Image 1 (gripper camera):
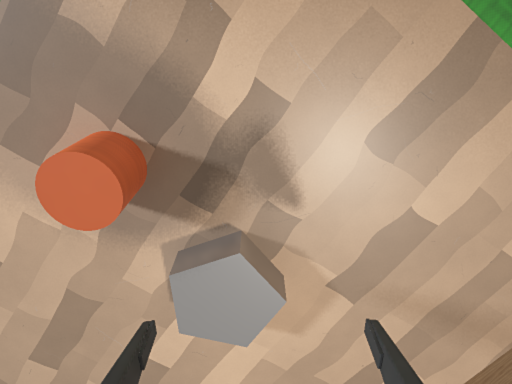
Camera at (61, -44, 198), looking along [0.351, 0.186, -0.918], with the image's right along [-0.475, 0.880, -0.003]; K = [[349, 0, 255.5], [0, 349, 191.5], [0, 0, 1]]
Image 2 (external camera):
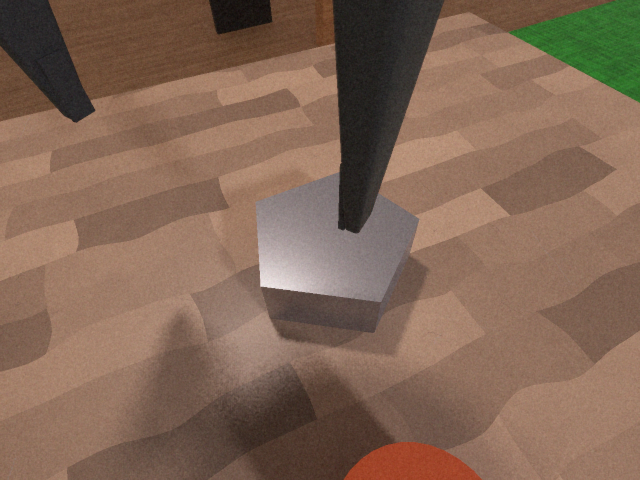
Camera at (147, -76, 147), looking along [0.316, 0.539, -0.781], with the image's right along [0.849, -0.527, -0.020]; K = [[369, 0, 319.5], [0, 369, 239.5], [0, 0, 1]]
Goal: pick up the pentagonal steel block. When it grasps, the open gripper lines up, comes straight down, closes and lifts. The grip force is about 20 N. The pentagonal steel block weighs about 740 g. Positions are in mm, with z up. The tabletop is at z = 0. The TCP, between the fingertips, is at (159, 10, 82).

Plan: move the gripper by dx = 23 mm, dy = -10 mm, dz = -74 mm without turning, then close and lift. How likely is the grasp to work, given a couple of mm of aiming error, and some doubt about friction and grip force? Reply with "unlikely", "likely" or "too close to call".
too close to call

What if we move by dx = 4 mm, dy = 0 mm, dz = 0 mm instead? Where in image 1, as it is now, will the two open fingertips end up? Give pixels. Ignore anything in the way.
(153, 331) and (359, 330)

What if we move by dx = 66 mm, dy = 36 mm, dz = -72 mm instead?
(196, 330) and (323, 329)
